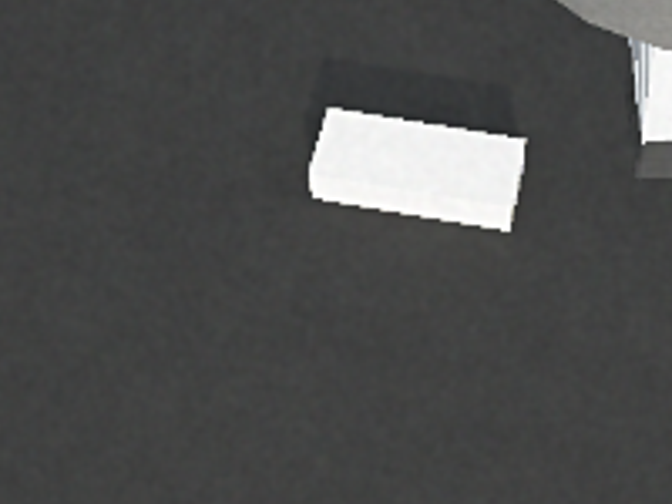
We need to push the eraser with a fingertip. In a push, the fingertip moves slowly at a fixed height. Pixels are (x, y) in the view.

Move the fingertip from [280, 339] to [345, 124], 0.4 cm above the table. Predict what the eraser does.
It slides, and turns clockwise by about 45° (seen from above).
